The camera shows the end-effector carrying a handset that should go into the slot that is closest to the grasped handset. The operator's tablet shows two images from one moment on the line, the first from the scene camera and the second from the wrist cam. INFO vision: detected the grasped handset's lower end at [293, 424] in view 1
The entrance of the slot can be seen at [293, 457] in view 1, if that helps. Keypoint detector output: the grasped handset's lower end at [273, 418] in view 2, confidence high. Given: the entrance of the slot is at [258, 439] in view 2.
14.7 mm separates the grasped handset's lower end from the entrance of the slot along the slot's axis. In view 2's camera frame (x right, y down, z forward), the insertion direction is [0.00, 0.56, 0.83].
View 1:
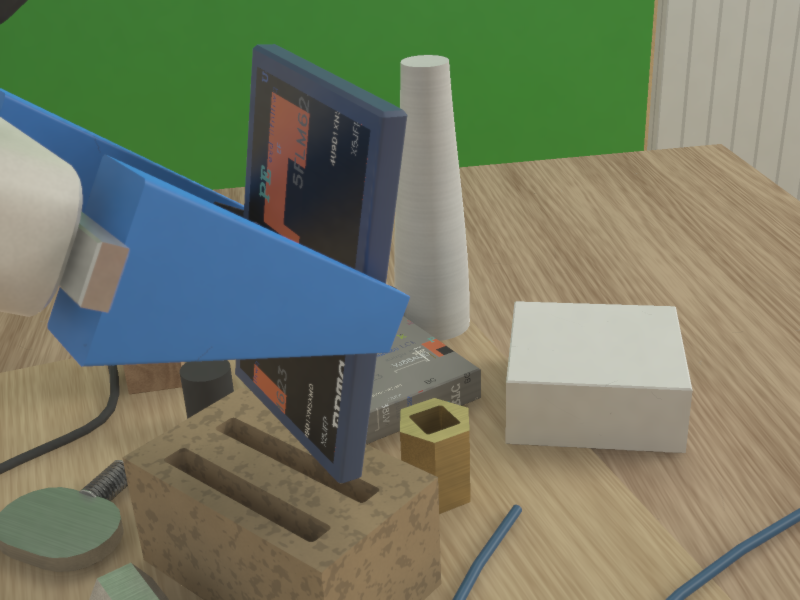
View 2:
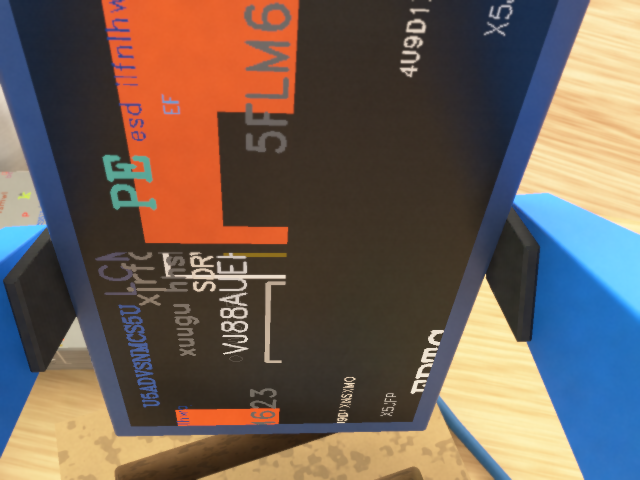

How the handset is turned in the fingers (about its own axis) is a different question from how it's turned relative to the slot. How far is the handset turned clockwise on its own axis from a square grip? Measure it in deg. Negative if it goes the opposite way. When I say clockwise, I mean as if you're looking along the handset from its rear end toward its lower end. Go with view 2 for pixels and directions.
-1
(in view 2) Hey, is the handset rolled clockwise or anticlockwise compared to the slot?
clockwise
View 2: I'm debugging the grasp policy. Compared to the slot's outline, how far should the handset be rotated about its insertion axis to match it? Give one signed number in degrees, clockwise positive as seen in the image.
-16°
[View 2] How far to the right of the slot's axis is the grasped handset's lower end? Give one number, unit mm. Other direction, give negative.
+4.2
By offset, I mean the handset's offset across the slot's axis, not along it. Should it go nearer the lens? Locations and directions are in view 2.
No
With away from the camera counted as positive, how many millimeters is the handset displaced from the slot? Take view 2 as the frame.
-1.6 mm
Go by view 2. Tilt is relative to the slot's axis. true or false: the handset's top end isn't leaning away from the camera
false
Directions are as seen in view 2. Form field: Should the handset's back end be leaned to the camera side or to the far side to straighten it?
The back end should be leaned 7° to the camera side.
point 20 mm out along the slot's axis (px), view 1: [286, 401]
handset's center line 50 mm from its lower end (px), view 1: [307, 267]
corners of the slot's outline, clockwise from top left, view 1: [213, 428], [232, 416], [381, 489], [362, 504]
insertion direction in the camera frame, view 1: [0.04, 0.89, 0.46]
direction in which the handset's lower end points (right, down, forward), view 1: [-0.12, 0.89, 0.44]
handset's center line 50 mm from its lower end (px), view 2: [279, 255]
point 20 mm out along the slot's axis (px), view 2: [249, 406]
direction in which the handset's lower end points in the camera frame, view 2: [-0.07, 0.68, 0.73]
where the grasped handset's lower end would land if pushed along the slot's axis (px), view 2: [278, 442]
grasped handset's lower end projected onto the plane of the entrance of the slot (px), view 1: [298, 465]
